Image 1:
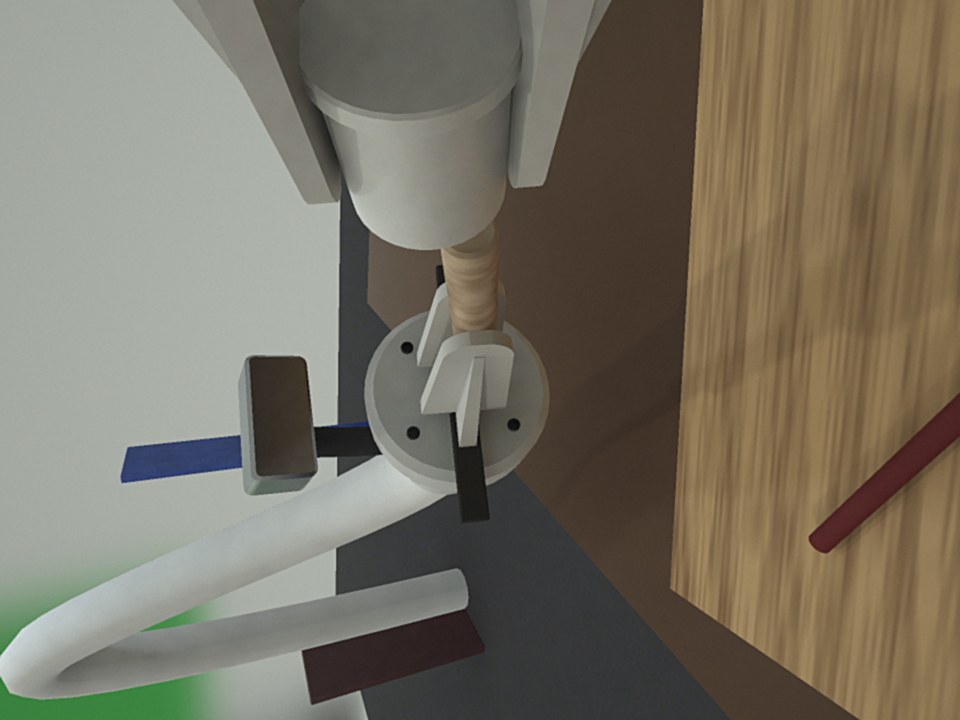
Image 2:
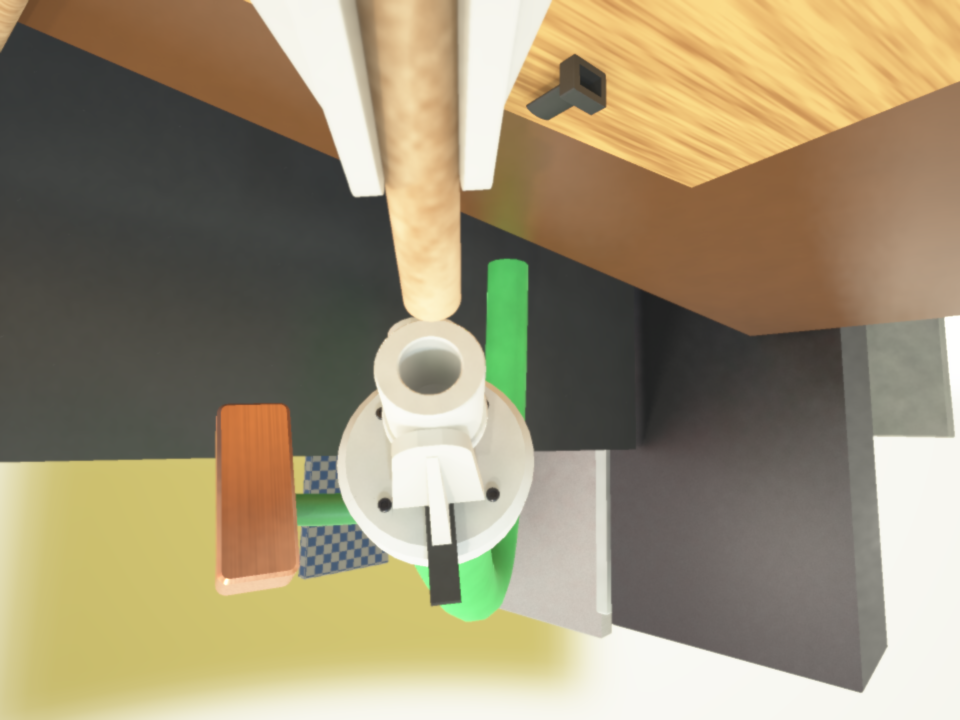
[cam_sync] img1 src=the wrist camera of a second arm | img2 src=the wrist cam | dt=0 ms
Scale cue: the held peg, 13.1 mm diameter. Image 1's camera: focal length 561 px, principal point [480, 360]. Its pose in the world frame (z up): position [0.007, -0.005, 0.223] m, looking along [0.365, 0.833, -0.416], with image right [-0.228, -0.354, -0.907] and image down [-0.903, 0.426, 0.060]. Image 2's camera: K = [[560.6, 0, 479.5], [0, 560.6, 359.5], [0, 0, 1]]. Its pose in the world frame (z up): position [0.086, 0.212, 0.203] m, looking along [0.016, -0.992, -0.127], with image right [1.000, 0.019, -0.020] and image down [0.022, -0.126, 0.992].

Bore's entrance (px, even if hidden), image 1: [428, 185]
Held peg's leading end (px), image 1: [468, 231]
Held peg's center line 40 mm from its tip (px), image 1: [473, 313]
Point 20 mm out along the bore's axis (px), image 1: [437, 246]
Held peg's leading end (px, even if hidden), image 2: [432, 299]
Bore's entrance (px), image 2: [430, 365]
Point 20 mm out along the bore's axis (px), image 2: [425, 322]
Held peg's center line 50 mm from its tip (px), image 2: [416, 108]
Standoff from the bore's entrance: 18 mm
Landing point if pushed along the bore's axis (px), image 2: [435, 340]
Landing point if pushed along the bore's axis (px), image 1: [466, 173]
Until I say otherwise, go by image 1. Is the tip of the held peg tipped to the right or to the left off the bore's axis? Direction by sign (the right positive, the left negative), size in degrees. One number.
-1
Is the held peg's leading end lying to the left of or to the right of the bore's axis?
Right
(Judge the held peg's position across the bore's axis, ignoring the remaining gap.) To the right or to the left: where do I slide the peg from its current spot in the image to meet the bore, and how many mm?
To the left, 7 mm
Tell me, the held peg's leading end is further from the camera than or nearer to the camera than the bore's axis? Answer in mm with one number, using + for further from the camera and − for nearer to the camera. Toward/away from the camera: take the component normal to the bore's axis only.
2
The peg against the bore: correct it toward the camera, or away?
toward the camera
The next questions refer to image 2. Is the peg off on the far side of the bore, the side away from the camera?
Yes
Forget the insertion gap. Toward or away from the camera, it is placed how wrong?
Too far away from the camera
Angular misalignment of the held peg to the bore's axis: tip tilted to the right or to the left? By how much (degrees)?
0°
